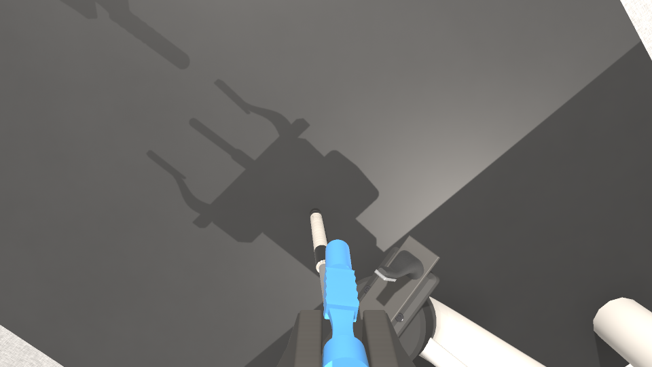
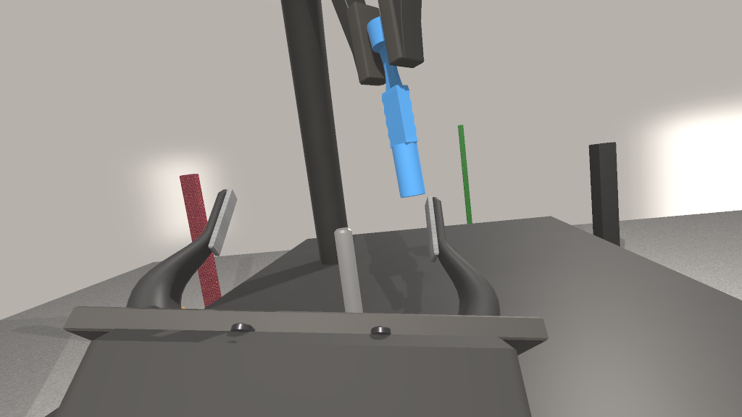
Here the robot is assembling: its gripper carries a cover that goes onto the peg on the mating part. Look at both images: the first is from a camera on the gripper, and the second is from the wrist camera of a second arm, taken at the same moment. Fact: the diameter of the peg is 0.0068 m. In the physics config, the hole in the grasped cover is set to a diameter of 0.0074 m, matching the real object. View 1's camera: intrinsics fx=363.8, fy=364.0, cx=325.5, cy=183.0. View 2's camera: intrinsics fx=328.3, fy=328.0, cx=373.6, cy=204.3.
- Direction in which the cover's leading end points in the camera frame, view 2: [0.18, 0.98, 0.05]
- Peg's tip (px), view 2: [342, 228]
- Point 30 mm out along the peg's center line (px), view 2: [331, 150]
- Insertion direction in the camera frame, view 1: [-0.09, -0.29, 0.95]
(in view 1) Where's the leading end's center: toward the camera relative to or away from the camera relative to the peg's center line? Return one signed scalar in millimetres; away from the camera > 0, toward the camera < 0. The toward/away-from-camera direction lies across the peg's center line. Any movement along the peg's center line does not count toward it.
-37.1
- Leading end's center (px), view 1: [337, 250]
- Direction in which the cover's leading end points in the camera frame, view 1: [0.00, -0.29, 0.96]
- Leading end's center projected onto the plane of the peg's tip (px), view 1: [335, 243]
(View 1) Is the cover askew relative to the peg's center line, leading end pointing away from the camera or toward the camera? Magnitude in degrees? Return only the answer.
Away, 1°
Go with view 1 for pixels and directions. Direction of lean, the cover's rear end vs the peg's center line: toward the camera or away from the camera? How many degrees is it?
Toward, 1°
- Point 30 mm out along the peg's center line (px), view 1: [337, 351]
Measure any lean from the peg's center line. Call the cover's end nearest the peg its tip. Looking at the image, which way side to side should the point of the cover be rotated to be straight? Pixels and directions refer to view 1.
Left
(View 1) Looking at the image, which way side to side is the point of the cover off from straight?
Right
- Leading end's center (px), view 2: [413, 195]
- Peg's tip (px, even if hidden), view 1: [330, 310]
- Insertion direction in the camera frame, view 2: [0.13, 0.99, 0.12]
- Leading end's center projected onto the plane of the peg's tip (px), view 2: [414, 210]
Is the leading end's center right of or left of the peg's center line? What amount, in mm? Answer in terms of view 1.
Right, 9.0 mm
